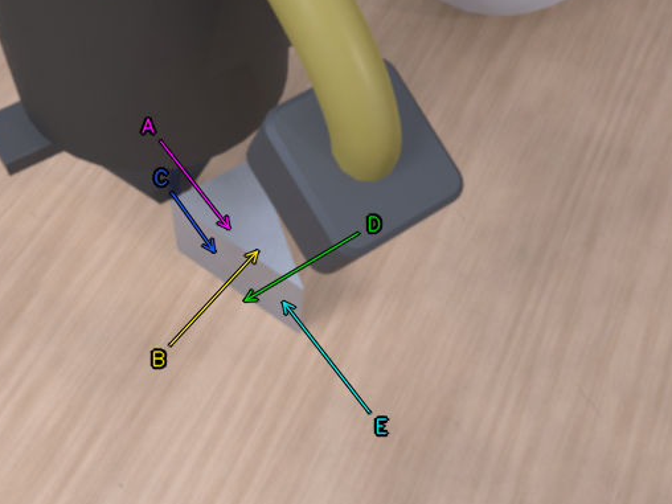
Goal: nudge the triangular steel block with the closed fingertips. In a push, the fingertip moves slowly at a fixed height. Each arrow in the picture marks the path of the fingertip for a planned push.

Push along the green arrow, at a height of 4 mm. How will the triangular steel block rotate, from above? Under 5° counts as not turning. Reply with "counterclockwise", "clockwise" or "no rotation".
clockwise
